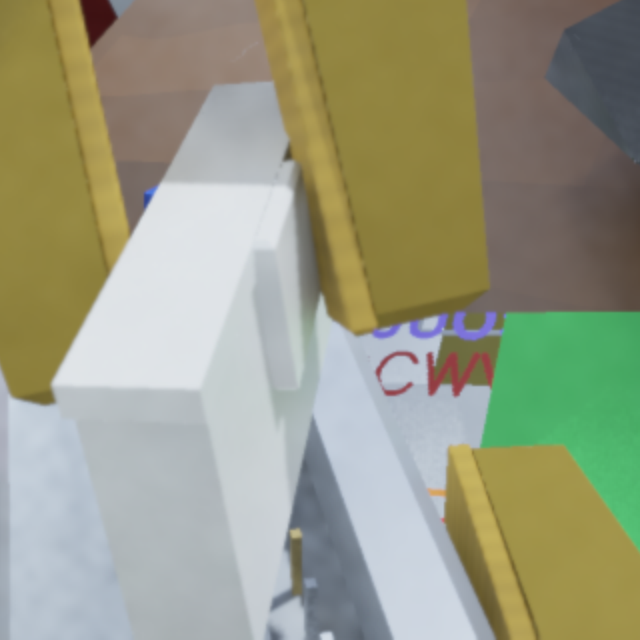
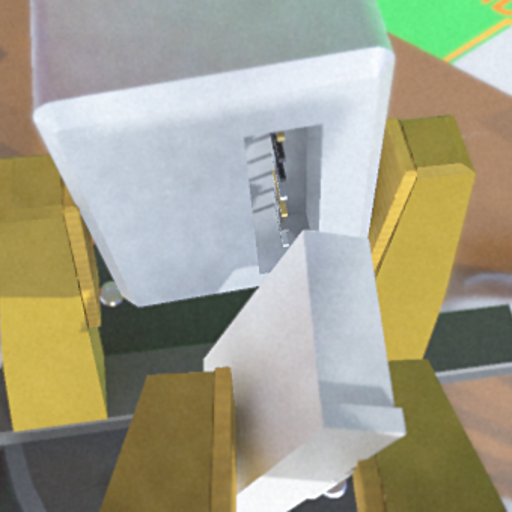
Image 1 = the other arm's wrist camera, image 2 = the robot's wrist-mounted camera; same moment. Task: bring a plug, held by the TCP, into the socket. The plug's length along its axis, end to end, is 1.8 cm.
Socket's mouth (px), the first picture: [282, 473]
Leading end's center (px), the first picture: [255, 444]
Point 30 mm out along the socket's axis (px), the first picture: [276, 109]
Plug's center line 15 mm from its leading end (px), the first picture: [218, 249]
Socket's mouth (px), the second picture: [286, 210]
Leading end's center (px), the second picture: [276, 303]
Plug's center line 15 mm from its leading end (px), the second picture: [286, 447]
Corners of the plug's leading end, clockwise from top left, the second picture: [302, 227], [368, 236], [256, 361], [204, 356]
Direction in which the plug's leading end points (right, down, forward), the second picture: [-0.03, -0.79, 0.62]
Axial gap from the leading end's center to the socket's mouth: 8.3 mm
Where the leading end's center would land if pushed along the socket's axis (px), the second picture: [262, 235]
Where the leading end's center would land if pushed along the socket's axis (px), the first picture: [258, 535]
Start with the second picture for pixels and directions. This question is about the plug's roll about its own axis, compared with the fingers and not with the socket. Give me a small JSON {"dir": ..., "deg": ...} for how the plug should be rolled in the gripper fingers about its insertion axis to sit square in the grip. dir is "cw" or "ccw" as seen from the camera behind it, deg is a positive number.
{"dir": "ccw", "deg": 22}
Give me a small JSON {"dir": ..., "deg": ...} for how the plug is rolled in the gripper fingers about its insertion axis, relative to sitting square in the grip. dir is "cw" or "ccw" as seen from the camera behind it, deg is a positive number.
{"dir": "cw", "deg": 22}
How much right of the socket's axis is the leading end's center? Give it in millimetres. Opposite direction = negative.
-3.1
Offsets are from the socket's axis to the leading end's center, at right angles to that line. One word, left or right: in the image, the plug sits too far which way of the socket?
left
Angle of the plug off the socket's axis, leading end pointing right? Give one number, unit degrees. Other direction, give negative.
6
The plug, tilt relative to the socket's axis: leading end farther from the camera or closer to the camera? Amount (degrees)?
Farther, 5°
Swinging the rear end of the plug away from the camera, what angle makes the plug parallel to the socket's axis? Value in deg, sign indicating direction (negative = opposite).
5
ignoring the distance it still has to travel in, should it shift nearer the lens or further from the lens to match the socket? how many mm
nearer the lens, 5.0 mm
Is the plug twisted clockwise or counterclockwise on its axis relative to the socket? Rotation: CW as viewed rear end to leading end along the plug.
Clockwise
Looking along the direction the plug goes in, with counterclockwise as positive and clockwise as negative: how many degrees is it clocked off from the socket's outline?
-22°
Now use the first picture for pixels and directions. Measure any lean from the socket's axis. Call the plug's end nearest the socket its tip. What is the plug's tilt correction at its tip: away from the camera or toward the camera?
The tip needs 3° away from the camera.
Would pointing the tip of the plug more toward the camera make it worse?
Yes
